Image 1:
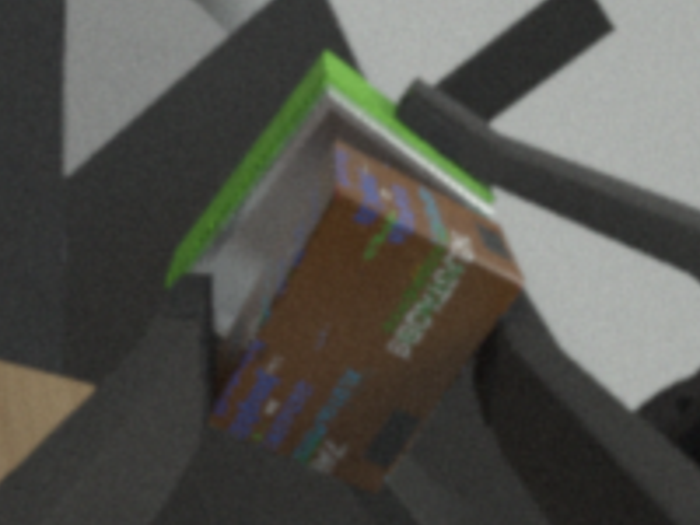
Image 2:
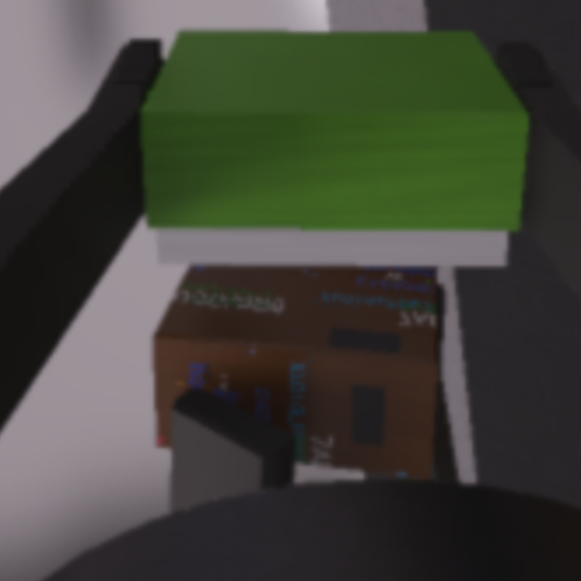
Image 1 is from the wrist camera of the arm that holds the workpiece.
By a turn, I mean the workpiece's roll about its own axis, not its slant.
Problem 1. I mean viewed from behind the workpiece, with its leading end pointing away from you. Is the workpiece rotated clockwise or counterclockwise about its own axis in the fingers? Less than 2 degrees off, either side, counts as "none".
Clockwise

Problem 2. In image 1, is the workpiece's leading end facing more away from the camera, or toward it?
Away
